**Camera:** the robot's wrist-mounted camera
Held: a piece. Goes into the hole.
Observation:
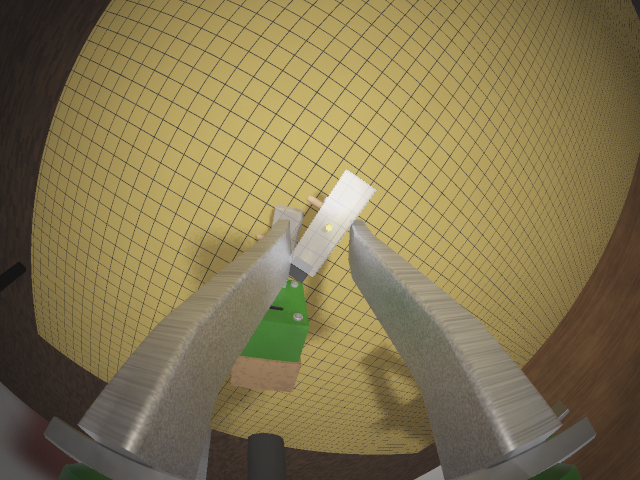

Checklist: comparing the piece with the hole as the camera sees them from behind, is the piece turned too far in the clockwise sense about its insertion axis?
Yes
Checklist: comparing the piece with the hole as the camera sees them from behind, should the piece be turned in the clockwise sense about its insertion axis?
No
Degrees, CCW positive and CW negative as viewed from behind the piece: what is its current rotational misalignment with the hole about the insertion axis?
-15.7°
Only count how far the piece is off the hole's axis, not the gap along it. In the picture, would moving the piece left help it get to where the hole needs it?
Yes
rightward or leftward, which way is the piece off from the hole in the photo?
rightward
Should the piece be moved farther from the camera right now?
Yes
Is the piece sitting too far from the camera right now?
No
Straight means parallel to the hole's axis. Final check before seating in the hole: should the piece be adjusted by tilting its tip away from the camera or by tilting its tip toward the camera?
It should be adjusted by tilting its tip 6.1° away from the camera.
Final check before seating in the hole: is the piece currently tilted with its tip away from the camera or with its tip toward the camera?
It is tilted with its tip 6.1° toward the camera.
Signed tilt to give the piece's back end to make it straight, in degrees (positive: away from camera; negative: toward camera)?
-6.1°
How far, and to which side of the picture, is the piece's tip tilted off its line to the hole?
19.8° to the left
